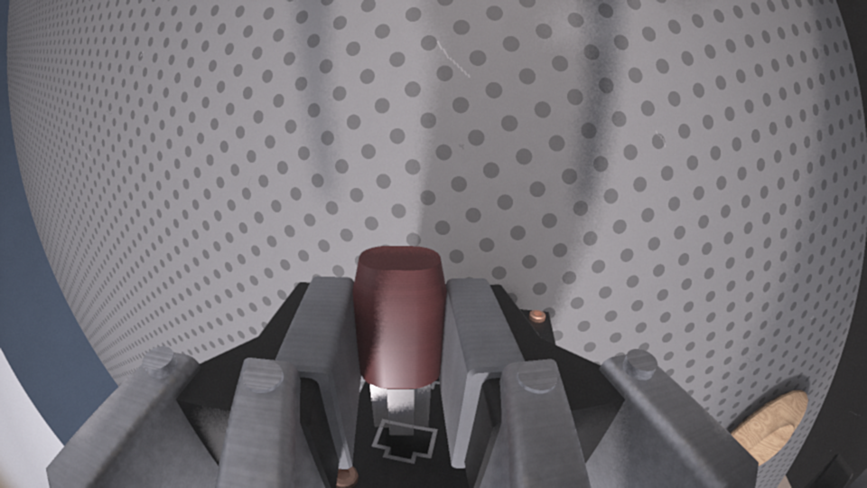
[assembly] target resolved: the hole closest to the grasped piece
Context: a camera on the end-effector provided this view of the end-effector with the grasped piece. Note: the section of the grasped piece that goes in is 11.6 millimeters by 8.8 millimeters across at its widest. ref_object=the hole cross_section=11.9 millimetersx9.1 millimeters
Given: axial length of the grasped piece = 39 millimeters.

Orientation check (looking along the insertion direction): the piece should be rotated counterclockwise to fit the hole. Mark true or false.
False
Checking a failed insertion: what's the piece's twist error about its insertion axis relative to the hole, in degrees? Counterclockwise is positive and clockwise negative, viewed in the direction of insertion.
15°
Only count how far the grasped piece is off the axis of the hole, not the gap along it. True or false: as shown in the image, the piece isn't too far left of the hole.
False
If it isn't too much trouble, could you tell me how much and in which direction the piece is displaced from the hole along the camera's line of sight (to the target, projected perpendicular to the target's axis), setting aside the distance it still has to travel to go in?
1.5 mm away from the camera
